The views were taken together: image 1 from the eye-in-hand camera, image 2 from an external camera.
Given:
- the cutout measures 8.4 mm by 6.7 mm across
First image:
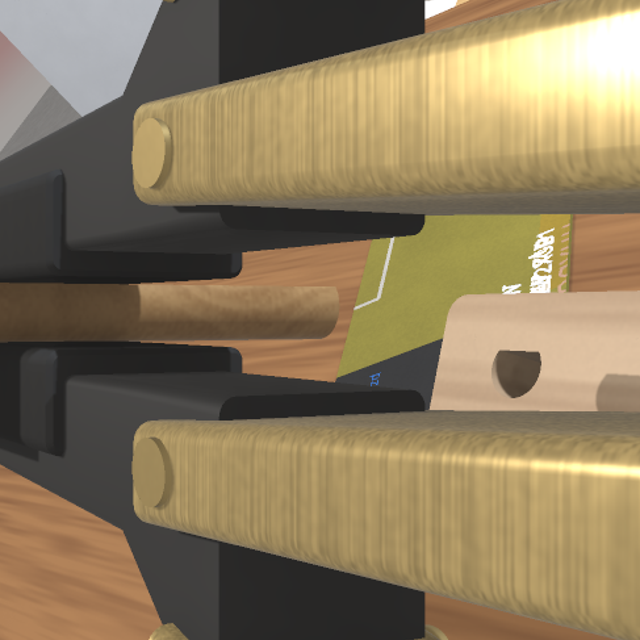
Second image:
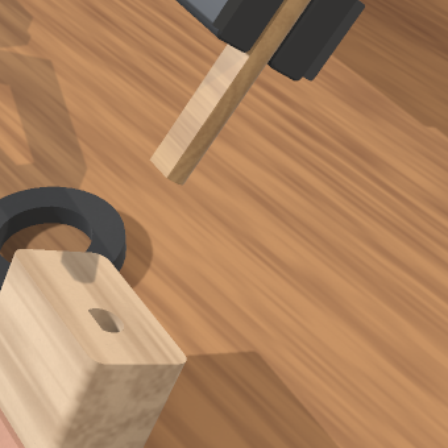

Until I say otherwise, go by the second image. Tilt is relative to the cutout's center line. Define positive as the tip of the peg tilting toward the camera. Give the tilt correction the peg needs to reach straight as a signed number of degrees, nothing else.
-9

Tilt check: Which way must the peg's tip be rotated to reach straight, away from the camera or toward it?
The tip must be rotated 9° away from the camera.

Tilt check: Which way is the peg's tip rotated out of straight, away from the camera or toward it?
The tip is rotated 9° toward the camera.

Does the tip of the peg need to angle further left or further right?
Further right

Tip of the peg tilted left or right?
Left

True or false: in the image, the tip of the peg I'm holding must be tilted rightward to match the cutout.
True

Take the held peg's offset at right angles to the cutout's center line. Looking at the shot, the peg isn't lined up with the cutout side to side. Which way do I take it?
Right

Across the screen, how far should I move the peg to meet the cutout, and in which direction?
0.7 mm to the right

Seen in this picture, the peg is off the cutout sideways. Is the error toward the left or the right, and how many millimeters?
Toward the left, 0.7 mm

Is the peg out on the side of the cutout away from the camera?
Yes
